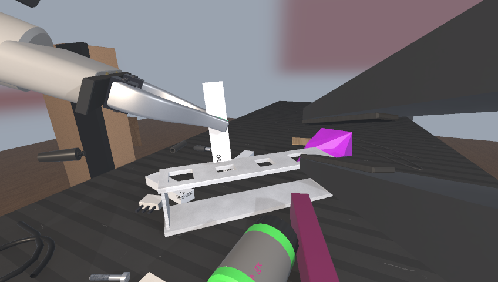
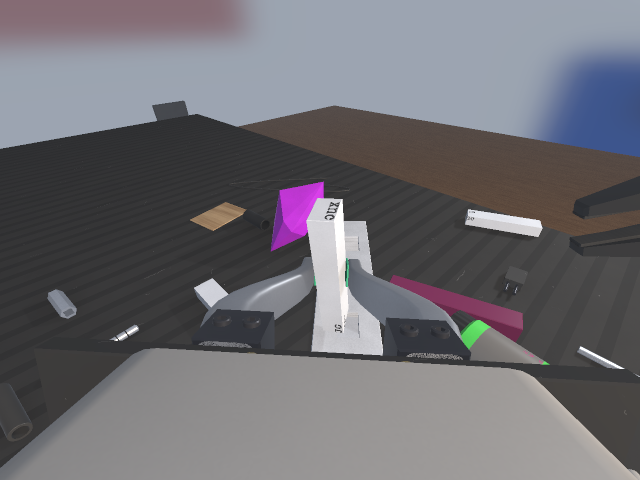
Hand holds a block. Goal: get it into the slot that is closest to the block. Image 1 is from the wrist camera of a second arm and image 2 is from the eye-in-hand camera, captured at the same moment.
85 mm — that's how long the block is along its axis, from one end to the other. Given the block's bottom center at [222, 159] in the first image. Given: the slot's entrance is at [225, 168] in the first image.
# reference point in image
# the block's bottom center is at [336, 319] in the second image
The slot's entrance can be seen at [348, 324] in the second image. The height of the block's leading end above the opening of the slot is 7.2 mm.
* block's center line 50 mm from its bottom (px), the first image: [216, 116]
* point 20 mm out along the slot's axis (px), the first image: [225, 151]
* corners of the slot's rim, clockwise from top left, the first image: [214, 167], [233, 164], [237, 169], [217, 172]
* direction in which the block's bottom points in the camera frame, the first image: [0.08, 0.96, 0.27]
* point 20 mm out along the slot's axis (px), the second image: [349, 304]
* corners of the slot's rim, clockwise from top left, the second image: [337, 312], [358, 312], [359, 338], [337, 337]
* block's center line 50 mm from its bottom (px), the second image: [330, 263]
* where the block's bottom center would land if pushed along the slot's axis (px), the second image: [336, 326]
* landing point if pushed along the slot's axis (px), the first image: [222, 165]

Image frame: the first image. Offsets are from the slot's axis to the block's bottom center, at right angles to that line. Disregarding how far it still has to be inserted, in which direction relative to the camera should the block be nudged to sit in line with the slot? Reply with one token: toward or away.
toward

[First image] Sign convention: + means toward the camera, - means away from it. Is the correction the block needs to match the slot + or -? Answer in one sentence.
The correction is +.

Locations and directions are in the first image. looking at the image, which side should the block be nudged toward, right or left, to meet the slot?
right

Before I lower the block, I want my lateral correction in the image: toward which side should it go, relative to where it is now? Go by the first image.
The right.

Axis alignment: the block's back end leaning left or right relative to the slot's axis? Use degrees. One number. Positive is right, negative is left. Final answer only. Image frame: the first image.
-4

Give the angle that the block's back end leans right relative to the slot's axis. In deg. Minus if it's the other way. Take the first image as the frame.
-4

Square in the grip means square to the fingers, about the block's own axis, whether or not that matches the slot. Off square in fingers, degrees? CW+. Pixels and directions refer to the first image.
+11°

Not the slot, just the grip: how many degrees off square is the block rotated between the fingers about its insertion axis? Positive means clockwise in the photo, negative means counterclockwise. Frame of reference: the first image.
11°

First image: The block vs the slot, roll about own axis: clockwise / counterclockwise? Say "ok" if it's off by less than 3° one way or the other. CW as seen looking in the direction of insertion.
clockwise

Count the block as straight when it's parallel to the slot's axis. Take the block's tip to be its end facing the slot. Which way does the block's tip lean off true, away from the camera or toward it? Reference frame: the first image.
Toward

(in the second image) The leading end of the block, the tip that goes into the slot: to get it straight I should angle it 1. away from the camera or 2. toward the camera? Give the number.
2
